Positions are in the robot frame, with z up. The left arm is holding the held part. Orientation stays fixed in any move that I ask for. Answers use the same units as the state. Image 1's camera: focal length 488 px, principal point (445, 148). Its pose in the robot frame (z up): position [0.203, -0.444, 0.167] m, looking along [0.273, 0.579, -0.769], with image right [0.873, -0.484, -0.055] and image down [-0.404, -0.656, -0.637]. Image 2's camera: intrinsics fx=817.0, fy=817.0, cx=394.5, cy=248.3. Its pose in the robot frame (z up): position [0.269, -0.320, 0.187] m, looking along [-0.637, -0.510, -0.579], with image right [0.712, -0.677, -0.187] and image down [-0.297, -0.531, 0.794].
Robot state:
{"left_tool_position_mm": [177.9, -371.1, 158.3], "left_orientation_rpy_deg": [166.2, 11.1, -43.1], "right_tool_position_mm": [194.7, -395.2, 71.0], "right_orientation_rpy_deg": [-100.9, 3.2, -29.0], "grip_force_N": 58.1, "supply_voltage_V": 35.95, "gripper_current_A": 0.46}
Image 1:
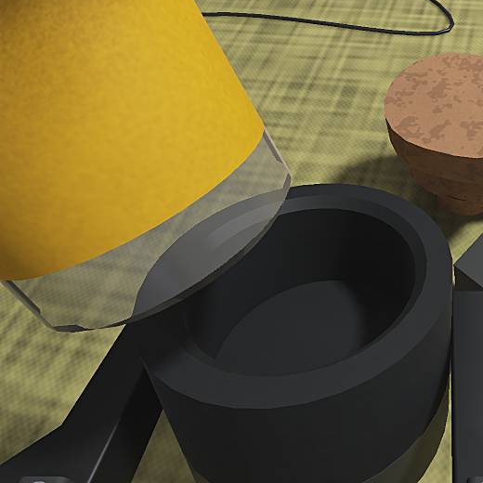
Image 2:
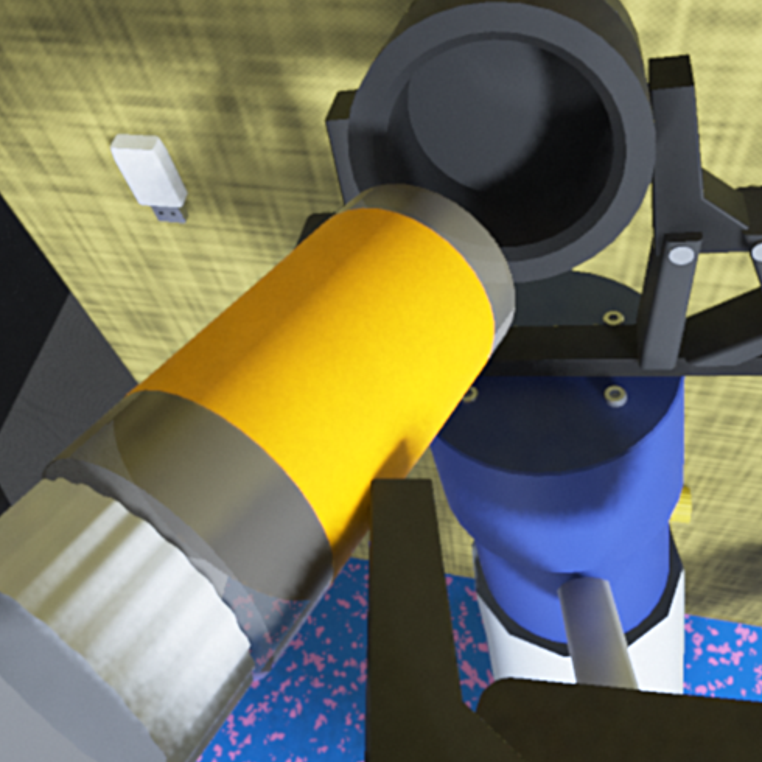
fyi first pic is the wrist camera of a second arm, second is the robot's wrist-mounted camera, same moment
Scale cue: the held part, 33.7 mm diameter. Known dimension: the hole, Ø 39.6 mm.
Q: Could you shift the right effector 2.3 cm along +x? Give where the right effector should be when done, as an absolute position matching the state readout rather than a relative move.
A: [217.7, -395.2, 71.0]
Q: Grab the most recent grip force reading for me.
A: 58.1 N
